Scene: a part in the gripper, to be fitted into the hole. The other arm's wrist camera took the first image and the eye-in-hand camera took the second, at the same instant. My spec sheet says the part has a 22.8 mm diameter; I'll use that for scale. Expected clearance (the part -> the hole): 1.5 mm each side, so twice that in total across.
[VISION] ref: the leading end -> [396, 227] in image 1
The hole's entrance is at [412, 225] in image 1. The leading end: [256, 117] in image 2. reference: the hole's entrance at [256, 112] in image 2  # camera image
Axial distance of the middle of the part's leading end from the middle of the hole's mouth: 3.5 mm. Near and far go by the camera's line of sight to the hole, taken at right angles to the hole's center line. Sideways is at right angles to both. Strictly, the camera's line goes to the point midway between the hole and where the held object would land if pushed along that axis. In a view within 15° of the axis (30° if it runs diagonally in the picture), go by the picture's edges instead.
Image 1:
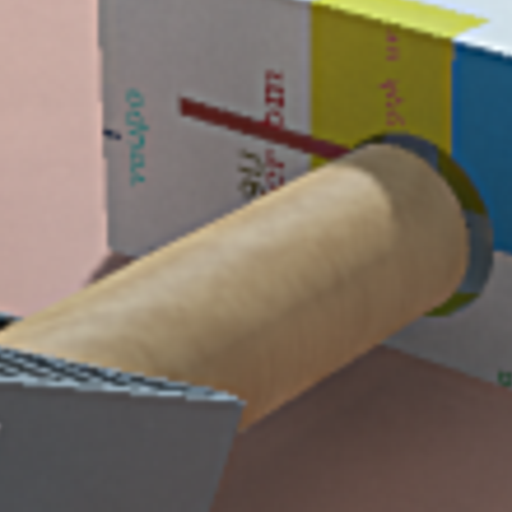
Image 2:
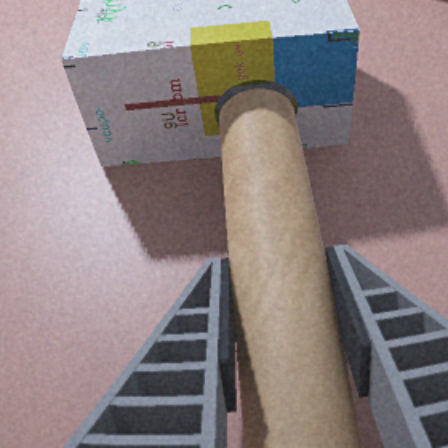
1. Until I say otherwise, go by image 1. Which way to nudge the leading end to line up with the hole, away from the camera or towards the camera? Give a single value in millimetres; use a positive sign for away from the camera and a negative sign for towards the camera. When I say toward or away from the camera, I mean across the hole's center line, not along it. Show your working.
Image 1: leading end at [396, 227], hole at [412, 225]
Image 2: leading end at [256, 117], hole at [256, 112]
Let g be the gap along the axis, d the offset away from image 1's camera, and s the offset downward in image 1
s ≈ -0.8 mm
In image 1 it looks 2.0 mm out along the axis: 0.69 g + 0.72 d = 2.0
In image 2 it looks 0.0 mm across the axis (right is positive): -0.81 d + 0.59 s = 0.0
Solving: g = 3.5 mm, d = -0.6 mm
=> 0.6
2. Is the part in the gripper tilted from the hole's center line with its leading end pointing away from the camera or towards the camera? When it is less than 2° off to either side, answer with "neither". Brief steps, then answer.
If it were straight, the part would be seen about 44° from end-on
It's seen about 43° from end-on
Its back end leans 44 - 43 = 1° towards the camera, so its leading end points away from the camera
=> neither
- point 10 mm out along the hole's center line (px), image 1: [365, 253]
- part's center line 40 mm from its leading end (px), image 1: [185, 348]
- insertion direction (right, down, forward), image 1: [0.48, -0.28, 0.83]
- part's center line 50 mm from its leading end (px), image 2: [277, 261]
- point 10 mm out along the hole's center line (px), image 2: [259, 135]
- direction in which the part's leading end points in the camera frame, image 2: [-0.08, -0.66, 0.75]
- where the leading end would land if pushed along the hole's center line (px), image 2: [255, 109]
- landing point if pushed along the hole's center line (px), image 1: [412, 218]
